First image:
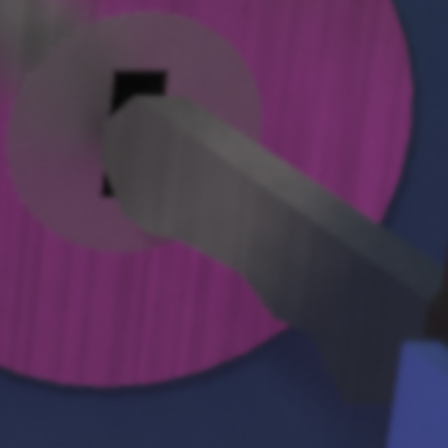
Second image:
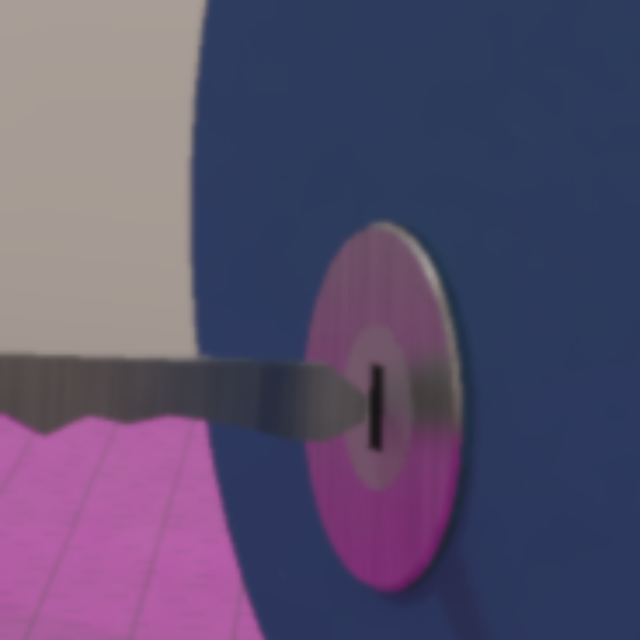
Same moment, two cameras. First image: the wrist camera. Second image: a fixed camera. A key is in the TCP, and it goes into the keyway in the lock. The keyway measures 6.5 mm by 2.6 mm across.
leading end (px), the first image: (127,141)
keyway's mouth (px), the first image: (134,133)
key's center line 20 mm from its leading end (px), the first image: (331,295)
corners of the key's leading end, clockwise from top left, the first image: (104,122), (154,123), (150,160), (100,160)
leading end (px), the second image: (359,407)
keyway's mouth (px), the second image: (376,407)
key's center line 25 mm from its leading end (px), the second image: (30,395)
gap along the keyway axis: 1.0 mm
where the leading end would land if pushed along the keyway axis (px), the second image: (372,407)
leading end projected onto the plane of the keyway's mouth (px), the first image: (119,134)
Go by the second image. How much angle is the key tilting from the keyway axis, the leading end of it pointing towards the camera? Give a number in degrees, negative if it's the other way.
0
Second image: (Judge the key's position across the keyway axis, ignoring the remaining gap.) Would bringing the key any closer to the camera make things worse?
No
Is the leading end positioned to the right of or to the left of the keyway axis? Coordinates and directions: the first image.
left
